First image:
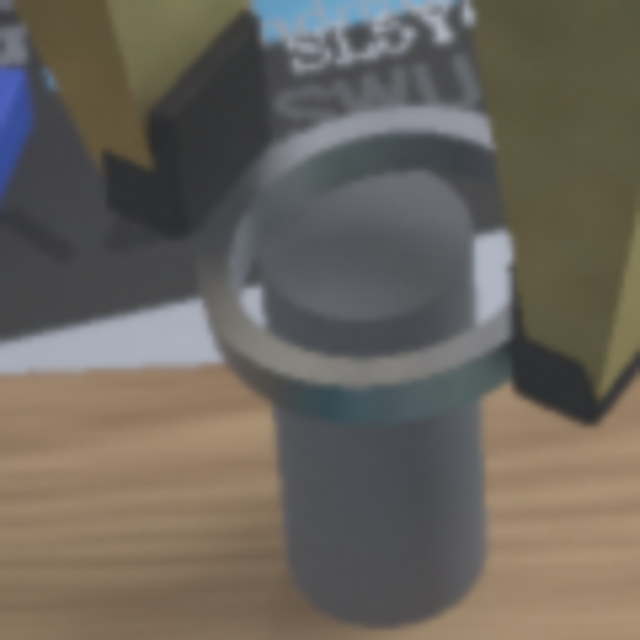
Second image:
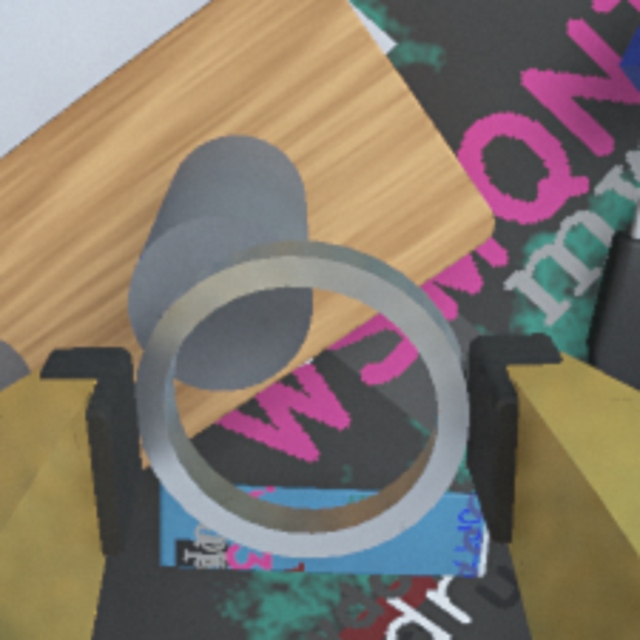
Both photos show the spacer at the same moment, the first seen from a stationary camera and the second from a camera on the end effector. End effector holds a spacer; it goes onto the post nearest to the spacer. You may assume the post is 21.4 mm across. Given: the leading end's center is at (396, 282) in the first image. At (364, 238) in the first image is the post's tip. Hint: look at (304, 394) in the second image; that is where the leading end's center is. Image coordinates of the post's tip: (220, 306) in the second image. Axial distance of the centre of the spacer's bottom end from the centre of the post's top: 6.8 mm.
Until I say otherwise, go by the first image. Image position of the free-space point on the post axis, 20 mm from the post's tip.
(354, 95)
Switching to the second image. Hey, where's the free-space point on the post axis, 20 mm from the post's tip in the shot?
(209, 373)
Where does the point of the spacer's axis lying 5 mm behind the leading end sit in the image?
(300, 414)
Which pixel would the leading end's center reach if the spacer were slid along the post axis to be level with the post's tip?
(304, 371)
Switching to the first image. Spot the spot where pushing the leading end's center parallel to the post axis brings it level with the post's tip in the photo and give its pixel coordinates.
(399, 330)
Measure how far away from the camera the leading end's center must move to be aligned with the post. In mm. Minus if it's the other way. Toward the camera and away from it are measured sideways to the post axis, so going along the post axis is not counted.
12.3
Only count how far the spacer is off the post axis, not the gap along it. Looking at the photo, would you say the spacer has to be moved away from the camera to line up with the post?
Yes
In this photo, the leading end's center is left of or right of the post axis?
right
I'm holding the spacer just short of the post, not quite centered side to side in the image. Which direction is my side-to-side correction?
Leftward.
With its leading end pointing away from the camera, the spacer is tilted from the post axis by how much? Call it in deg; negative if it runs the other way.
-2.5
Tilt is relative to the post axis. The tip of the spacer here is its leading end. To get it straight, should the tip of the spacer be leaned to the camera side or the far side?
Lean it 2.5° to the far side.
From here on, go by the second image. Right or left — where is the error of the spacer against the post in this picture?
Right
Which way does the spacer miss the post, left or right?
right
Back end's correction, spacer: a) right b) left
a
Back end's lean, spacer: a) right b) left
b
